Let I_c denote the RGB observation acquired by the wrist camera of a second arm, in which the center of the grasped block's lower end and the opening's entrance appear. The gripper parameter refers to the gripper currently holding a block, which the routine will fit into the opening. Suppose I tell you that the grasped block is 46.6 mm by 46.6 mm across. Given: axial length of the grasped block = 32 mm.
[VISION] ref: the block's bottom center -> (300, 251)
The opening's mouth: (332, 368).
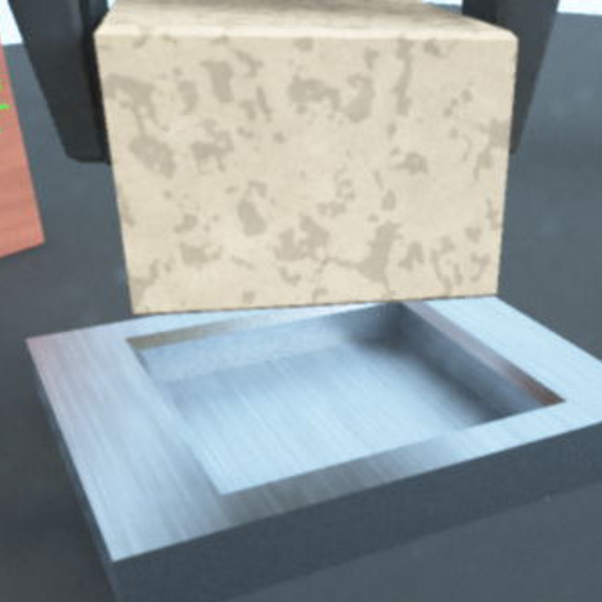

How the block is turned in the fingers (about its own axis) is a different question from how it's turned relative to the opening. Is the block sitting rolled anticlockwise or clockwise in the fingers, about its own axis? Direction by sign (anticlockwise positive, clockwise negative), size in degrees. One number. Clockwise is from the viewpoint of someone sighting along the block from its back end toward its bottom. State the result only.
4

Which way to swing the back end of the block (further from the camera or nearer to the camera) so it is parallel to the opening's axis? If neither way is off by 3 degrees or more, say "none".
none

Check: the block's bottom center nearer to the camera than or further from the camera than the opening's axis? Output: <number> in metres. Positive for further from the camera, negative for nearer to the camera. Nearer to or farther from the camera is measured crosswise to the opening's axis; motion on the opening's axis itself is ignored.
-0.0076

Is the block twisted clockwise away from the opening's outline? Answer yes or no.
Yes

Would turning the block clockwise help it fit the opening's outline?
No.

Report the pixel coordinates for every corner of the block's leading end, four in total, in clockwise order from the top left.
(147, 213), (412, 205), (488, 297), (140, 316)

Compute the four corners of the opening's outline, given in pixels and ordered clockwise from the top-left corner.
(137, 340), (399, 291), (550, 399), (231, 483)

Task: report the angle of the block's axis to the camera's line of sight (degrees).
72

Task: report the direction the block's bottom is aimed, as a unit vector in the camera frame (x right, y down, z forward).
[-0.04, 0.86, 0.51]

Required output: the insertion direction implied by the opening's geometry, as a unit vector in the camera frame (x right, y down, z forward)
[-0.01, 0.85, 0.52]

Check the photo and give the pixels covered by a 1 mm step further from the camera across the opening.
2.6

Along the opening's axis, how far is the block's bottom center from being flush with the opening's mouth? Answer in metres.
0.0233 m

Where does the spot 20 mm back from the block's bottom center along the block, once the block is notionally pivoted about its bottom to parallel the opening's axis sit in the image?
(291, 110)

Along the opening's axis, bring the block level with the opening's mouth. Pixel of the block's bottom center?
(309, 389)
